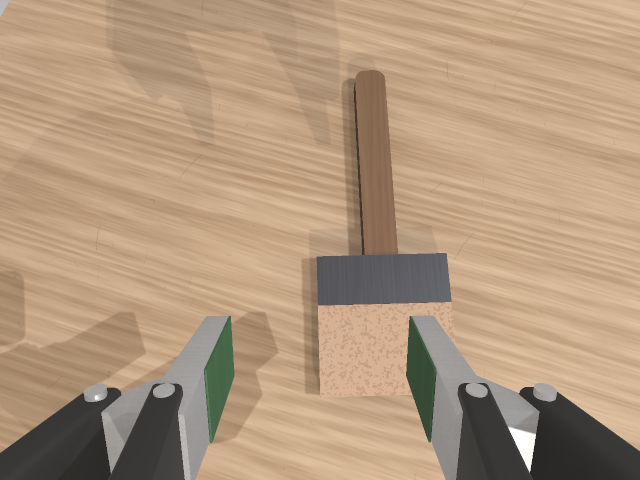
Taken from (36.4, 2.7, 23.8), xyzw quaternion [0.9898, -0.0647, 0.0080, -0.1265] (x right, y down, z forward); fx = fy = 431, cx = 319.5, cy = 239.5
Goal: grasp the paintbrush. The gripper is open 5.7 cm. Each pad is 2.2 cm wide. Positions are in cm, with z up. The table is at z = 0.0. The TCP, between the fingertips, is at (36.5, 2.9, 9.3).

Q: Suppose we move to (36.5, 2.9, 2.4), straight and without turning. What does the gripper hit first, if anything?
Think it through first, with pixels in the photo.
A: Path of the gripper's tip: (320, 346) to (320, 348)
Height above the table: 9.3 cm to 2.4 cm
Nothing is in the way.
Answer: Nothing
